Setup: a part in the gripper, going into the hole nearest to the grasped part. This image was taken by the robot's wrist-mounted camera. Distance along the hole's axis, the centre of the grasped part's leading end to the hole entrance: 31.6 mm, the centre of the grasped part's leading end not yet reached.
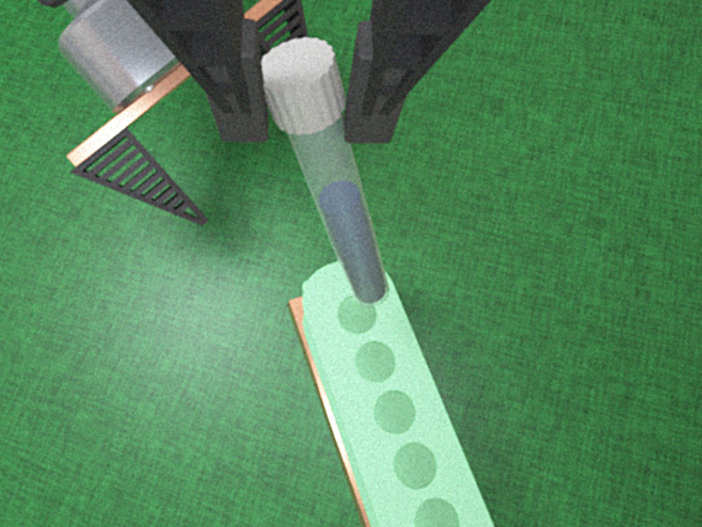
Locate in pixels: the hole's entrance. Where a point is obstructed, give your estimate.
[357, 314]

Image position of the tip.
[371, 291]

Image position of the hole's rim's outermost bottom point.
[357, 334]

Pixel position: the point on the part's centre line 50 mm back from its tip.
[341, 204]

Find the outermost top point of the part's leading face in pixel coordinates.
[371, 276]

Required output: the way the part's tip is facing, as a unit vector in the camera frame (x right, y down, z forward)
[0.24, 0.55, 0.80]

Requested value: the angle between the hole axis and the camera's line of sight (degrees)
14°

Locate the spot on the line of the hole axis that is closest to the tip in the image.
[365, 294]

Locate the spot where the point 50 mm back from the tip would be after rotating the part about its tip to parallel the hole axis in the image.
[394, 242]

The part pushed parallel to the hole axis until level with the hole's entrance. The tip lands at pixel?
[361, 311]

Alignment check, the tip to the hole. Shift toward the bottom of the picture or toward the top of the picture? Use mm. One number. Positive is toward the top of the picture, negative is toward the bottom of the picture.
-1.1

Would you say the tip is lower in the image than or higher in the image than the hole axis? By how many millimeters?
higher, 1.1 mm

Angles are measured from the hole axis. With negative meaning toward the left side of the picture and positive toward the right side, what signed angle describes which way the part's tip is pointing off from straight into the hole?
+15°

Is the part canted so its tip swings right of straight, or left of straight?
Right

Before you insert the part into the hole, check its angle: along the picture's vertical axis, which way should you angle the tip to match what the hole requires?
Up

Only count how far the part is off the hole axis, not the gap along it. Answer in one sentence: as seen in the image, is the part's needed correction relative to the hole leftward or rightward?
Its needed correction is leftward.
